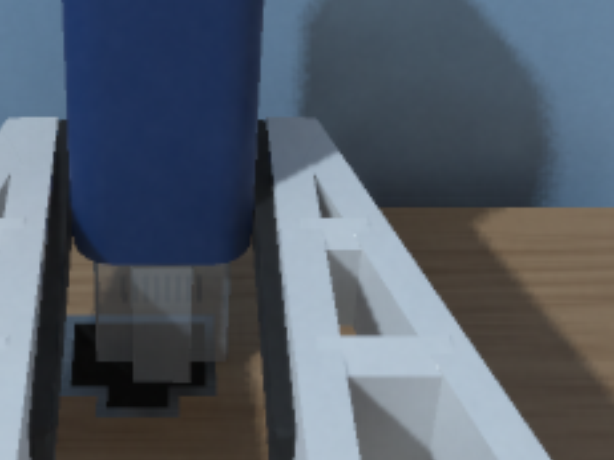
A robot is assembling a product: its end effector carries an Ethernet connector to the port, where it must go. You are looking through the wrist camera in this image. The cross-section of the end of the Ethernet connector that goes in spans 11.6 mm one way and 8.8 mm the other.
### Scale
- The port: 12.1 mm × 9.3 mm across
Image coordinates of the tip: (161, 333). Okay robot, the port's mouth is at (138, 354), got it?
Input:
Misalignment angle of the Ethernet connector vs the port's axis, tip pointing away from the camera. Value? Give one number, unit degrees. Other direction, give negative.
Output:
0
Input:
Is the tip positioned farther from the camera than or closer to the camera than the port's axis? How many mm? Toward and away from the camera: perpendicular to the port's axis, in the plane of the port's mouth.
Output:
1.0 mm farther
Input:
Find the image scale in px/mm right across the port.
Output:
10.9
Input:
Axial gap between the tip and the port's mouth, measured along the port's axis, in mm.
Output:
1.6 mm
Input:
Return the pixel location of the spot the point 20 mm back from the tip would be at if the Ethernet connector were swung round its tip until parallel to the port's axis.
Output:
(161, 172)
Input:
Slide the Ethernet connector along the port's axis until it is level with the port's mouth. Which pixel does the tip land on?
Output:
(161, 345)
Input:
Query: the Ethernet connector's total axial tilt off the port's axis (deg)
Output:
0
